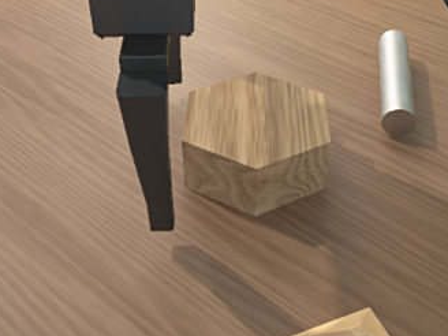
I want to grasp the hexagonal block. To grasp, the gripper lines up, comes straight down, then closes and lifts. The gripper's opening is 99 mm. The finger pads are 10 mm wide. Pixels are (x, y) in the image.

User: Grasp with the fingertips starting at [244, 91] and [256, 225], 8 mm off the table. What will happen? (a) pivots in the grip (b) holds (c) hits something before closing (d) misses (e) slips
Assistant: b
